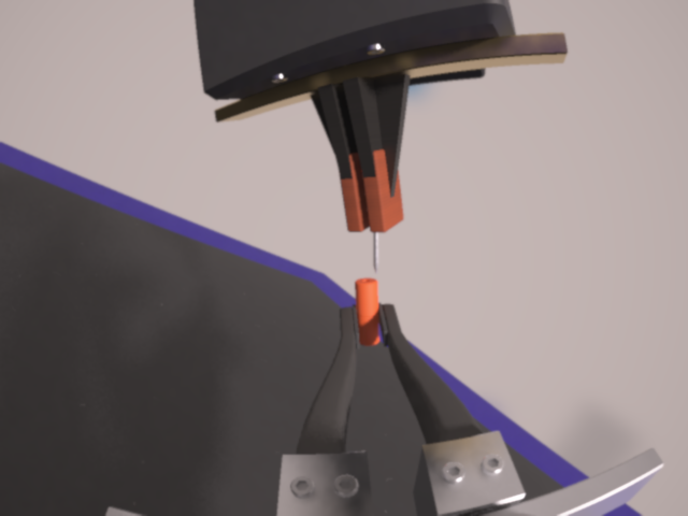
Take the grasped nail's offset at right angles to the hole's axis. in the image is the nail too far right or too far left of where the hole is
too far right
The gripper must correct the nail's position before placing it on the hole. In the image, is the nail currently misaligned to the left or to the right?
To the right
